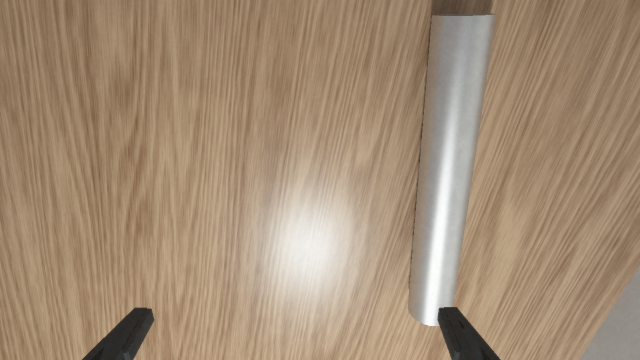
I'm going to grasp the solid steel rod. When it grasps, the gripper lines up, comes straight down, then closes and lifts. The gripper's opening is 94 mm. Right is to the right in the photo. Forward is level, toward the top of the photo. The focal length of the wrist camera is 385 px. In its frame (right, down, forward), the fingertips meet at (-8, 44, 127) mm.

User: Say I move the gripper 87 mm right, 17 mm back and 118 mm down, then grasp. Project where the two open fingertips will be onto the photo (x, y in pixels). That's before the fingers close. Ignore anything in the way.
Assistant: (371, 196) and (522, 195)

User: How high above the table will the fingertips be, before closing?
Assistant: 24 mm

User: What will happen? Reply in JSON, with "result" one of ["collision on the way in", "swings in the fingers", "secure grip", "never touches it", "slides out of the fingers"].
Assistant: {"result": "slides out of the fingers"}

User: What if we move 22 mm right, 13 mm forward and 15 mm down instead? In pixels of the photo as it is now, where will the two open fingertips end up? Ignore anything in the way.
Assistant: (225, 254) and (492, 253)
